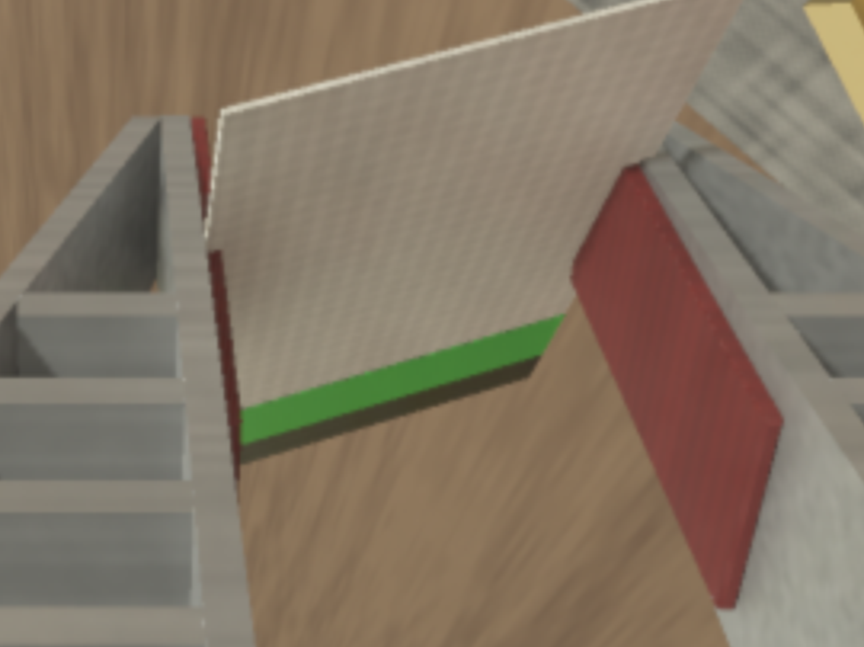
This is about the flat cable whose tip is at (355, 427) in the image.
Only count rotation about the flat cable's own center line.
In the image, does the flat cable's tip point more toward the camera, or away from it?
Away

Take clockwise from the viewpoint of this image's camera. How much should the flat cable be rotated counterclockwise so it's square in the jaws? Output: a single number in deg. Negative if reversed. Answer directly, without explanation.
-17
